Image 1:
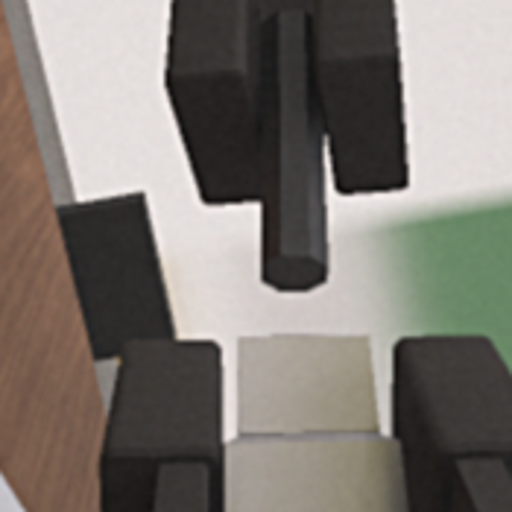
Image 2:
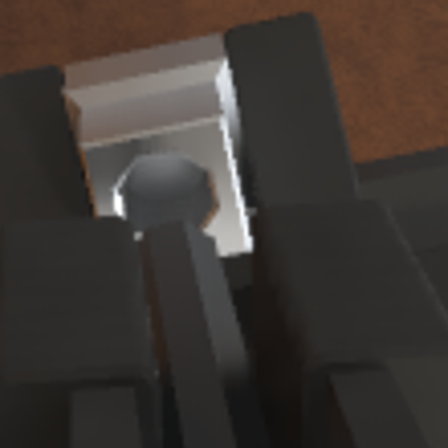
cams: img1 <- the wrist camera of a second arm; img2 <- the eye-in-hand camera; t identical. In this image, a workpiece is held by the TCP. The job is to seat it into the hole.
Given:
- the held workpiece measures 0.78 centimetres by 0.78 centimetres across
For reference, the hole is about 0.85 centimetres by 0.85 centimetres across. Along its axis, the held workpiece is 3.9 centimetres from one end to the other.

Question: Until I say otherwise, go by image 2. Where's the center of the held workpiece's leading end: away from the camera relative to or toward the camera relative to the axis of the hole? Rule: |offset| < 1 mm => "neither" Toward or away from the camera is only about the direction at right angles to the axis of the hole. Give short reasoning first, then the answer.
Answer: Image 2: tip at (173, 264), hole at (166, 199)
Image 1: tip at (294, 274), hole at (299, 366)
Let g be the gap along the axis, d the offset away from image 2's camera, and s the offset to the right in image 2
s ≈ 0.1 mm
In image 2 it looks 5.6 mm out along the axis: 0.37 g + 0.93 d = 5.6
In image 1 it looks 10.3 mm out along the axis: 0.87 g + 0.49 d + 0.02 s = 10.3
Solving: g = 10.9 mm, d = 1.7 mm
Final answer: Away
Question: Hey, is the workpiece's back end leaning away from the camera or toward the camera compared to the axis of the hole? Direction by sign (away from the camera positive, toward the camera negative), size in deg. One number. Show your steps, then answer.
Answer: If it were straight, the workpiece would be seen about 24° from end-on
It's seen about 25° from end-on
Its back end leans 25 - 24 = 1° away from the camera, so its tip points toward the camera
Final answer: 1
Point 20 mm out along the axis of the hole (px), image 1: (290, 219)
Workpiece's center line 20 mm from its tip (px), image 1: (292, 139)
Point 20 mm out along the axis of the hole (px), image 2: (175, 291)
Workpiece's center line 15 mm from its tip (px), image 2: (190, 348)
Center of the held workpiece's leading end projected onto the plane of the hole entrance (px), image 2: (169, 216)
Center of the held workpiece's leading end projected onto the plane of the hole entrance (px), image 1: (299, 358)
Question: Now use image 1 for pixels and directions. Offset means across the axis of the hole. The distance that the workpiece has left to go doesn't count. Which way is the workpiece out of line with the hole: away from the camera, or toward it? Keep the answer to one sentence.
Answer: It is out of line toward the camera.
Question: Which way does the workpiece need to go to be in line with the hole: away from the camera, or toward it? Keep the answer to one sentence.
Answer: It needs to go away from the camera.
